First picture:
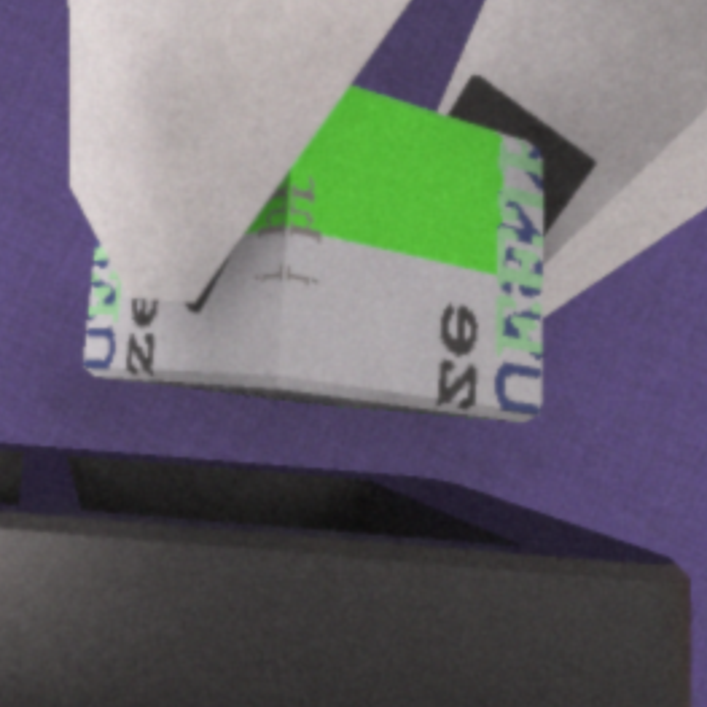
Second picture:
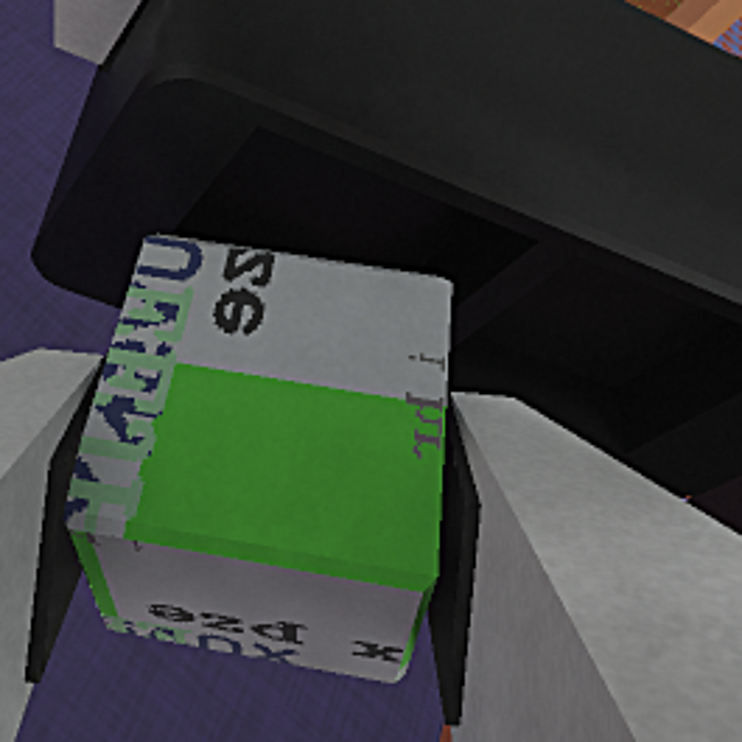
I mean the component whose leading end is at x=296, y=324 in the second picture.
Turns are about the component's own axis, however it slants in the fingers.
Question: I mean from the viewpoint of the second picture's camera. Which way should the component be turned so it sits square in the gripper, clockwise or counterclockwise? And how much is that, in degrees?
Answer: 3° clockwise
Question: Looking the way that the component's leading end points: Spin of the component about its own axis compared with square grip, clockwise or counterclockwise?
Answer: Counterclockwise
